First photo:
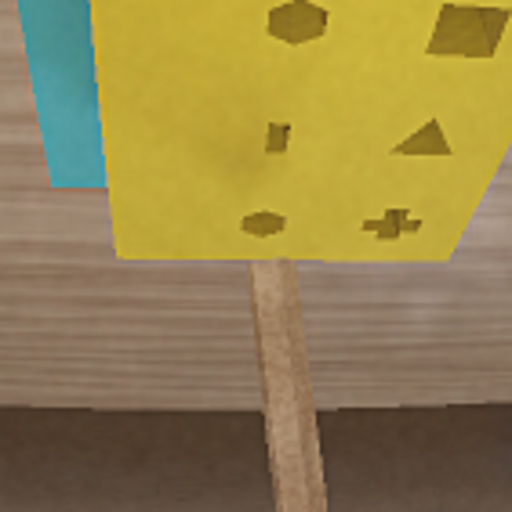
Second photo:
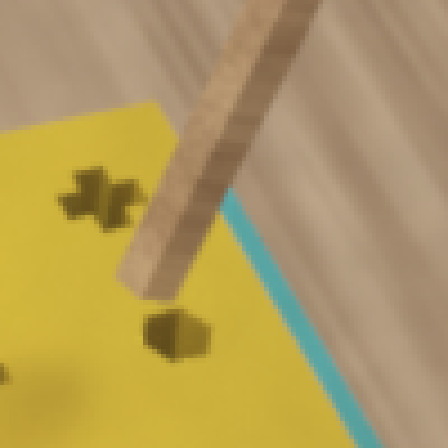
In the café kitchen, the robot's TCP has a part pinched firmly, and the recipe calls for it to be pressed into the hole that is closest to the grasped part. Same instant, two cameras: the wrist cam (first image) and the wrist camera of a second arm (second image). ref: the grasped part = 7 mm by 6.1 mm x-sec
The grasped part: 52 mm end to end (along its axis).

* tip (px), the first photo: (270, 262)
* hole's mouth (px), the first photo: (263, 224)
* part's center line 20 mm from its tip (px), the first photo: (288, 406)
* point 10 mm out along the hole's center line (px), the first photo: (266, 284)
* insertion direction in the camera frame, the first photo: [-0.06, -0.84, 0.54]
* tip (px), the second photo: (147, 281)
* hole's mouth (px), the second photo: (176, 334)
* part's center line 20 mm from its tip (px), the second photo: (227, 116)
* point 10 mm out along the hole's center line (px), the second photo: (189, 266)
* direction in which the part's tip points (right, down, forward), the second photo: [-0.26, 0.79, 0.56]
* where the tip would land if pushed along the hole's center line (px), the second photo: (137, 341)
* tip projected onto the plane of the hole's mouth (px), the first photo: (267, 209)
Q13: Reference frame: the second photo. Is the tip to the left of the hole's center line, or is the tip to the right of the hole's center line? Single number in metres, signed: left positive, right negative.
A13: 0.0037
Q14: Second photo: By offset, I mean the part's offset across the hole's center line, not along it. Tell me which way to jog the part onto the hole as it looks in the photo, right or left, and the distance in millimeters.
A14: Right, 3.7 millimeters
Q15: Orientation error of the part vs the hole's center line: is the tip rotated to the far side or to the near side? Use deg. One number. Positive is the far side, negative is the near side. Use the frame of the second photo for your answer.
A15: -15.6
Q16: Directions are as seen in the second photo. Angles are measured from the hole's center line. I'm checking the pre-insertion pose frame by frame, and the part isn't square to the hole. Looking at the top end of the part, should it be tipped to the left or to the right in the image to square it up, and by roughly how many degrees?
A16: To the left, about 13.6°
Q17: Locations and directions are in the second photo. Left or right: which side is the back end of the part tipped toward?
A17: Right
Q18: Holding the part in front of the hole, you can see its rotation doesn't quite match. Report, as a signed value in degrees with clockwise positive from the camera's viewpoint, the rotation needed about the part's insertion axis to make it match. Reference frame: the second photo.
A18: -7.7 degrees
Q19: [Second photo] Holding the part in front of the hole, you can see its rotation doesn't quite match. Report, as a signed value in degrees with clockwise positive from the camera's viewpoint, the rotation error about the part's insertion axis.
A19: +7.7 degrees
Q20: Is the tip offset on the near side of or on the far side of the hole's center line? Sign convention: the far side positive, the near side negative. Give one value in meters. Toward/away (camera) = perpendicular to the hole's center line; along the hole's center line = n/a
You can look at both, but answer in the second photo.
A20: -0.0018
